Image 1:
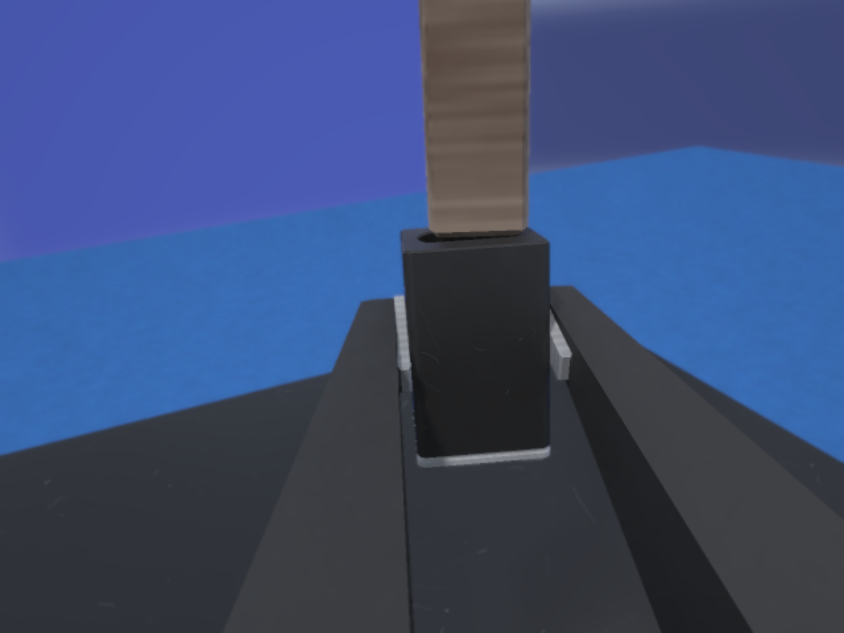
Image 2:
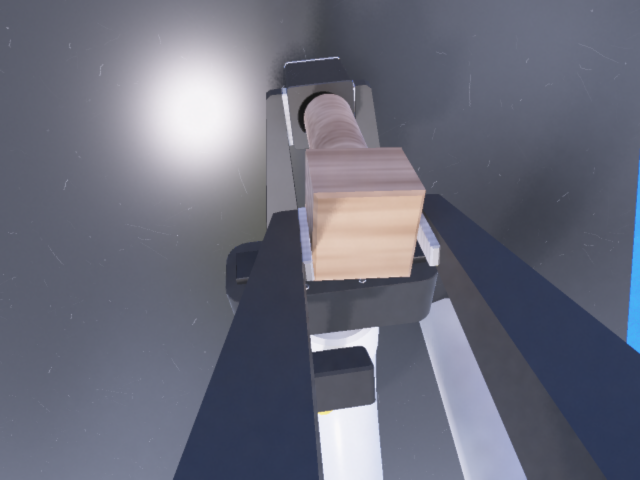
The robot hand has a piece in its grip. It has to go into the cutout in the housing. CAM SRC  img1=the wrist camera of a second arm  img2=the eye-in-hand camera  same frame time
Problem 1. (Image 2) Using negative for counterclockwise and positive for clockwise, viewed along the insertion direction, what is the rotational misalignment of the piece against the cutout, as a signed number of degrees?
+6.3°
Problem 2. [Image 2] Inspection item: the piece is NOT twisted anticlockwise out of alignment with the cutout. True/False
True
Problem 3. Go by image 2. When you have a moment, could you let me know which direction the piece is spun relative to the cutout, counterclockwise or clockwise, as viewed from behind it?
Clockwise
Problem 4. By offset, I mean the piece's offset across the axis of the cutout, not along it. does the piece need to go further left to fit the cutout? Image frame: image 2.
yes
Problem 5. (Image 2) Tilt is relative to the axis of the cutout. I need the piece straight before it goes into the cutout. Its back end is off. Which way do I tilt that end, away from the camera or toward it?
Toward the camera.
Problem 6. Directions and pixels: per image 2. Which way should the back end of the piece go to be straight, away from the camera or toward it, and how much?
Toward the camera, 2.6 degrees.
